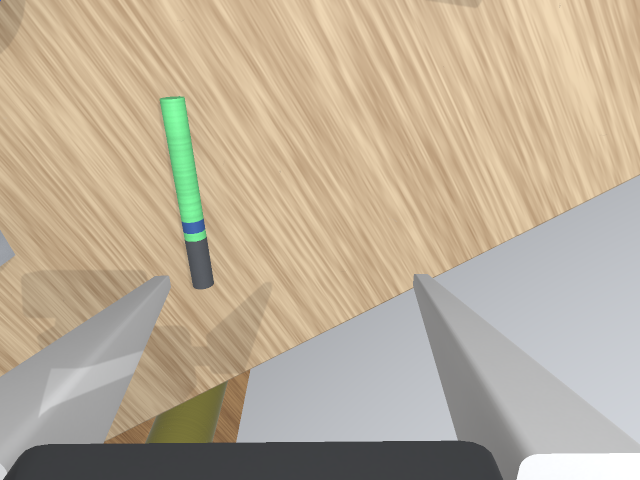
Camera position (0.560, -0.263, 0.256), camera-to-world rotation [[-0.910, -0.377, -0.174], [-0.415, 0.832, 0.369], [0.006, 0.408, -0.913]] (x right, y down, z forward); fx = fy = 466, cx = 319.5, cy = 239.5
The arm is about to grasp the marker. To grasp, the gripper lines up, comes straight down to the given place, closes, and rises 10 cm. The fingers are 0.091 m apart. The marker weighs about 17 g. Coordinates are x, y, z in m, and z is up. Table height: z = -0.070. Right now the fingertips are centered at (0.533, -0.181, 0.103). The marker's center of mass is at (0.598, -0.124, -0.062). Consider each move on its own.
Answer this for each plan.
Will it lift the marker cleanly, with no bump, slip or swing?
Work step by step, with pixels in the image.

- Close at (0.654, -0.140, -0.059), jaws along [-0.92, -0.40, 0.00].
Open fingertips: (48, 146) and (183, 148)
Their height above the table: 0.011 m
Way in: a finger hits the marker at (181, 153).
Answer: No

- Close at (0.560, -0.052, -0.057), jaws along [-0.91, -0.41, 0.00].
Open fingertips: (147, 300) and (264, 301)
Their height above the table: 0.013 m
Way in: clear.
Between the pads: nothing. They close 0.009 m to the side of it.
Answer: No

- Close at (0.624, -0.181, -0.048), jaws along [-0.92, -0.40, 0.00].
Open fingertips: (100, 112) and (243, 114)
Their height above the table: 0.022 m
Way in: clear.
Between the pads: nothing. They close 0.005 m short of it.
Answer: No
